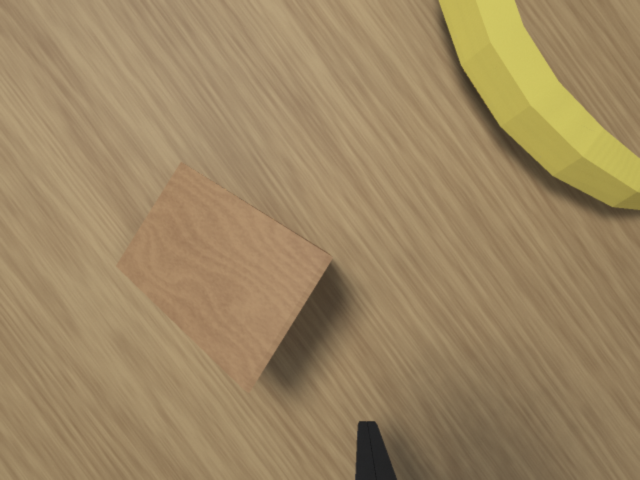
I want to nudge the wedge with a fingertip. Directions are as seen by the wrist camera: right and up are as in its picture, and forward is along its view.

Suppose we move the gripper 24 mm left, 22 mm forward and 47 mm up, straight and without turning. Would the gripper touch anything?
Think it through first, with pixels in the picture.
Path of the gripper's tip: (366, 424) to (298, 276)
Height above the table: 34 mm to 11 mm
After 46 mm, a finger hits the wedge at (302, 300).
Answer: Yes
